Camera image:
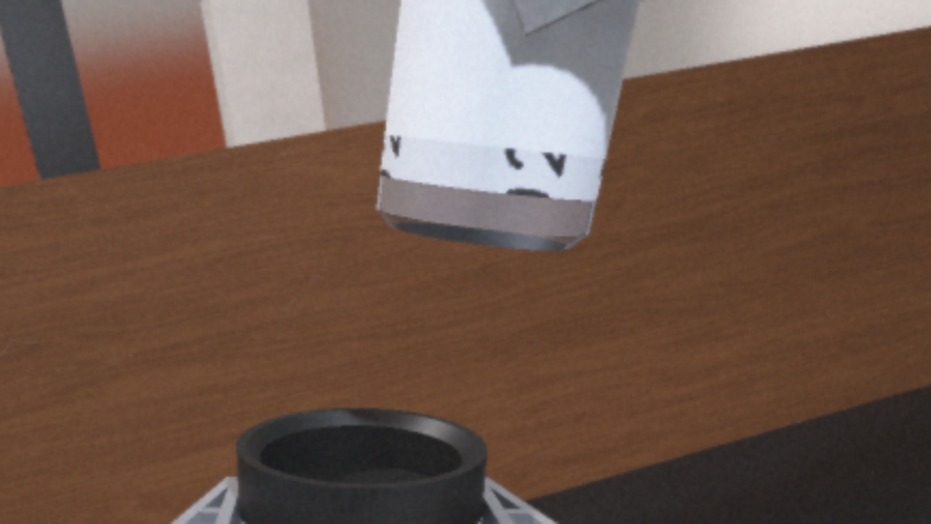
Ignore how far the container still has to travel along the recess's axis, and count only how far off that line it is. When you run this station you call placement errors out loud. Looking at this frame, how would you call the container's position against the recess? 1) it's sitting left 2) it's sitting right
2
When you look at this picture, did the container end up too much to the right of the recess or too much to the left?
right
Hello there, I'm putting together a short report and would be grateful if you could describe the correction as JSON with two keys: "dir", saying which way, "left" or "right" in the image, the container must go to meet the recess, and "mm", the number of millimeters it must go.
{"dir": "left", "mm": 15}
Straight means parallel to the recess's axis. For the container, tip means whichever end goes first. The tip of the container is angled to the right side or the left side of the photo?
It is angled to the left side.
